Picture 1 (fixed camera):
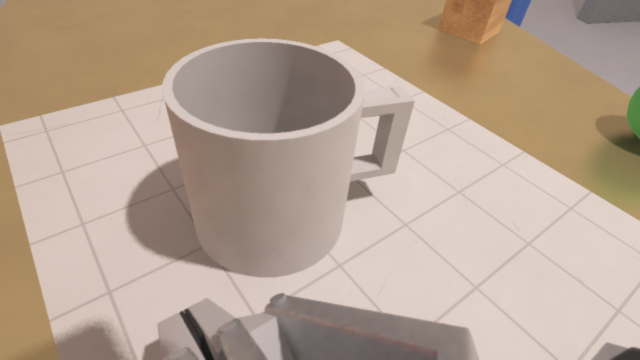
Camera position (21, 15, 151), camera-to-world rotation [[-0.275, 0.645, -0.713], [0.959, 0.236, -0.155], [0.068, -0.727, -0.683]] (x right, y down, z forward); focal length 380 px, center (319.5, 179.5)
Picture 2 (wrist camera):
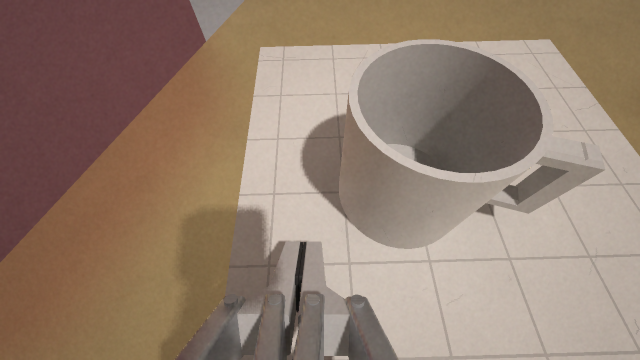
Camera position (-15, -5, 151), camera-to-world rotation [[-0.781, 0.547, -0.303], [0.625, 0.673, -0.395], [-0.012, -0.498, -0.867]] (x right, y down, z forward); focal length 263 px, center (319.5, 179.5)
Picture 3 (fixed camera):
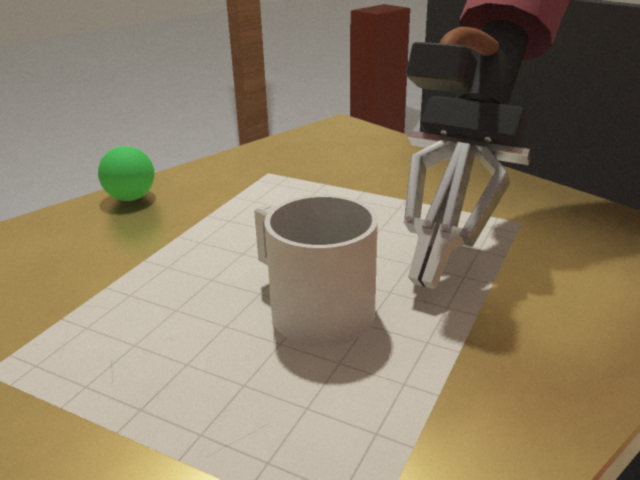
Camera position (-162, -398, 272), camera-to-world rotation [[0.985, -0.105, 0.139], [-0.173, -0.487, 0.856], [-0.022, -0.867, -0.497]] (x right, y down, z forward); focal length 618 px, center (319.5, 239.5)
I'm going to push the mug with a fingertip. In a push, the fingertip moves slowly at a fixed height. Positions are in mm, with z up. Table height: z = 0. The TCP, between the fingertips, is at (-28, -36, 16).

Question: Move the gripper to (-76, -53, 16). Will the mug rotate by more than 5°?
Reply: Yes.
